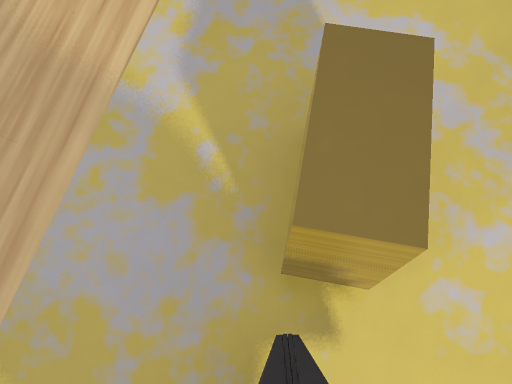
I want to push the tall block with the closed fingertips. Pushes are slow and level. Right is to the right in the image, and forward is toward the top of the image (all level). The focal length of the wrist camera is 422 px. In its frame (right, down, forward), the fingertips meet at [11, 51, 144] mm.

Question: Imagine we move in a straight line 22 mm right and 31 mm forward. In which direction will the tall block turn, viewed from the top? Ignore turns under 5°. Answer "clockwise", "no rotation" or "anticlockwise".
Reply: anticlockwise
